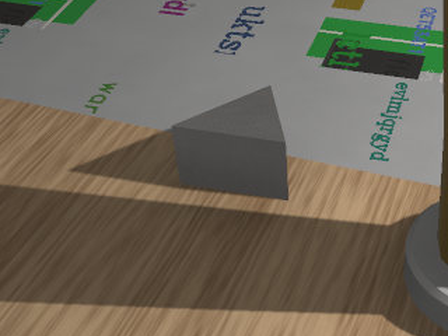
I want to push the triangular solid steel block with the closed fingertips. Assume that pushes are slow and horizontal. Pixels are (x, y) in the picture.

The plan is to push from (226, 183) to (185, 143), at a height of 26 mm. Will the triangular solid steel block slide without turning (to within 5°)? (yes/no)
no
